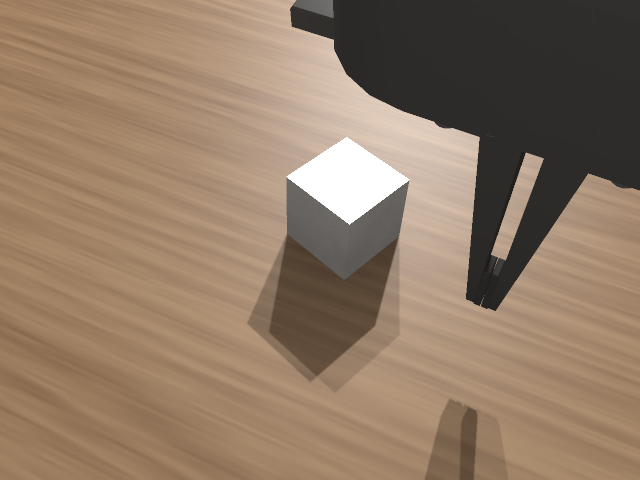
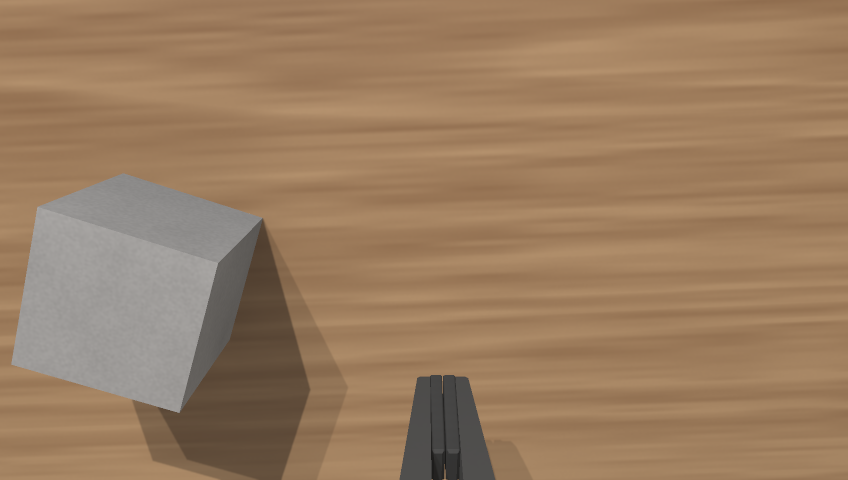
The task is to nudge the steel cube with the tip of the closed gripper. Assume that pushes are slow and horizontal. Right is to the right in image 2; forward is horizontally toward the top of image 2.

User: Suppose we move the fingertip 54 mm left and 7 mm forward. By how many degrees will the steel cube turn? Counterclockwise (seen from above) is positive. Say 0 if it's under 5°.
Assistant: -27

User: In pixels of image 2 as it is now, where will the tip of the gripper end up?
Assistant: (163, 354)

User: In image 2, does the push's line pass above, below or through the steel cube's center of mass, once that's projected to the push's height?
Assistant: Below it
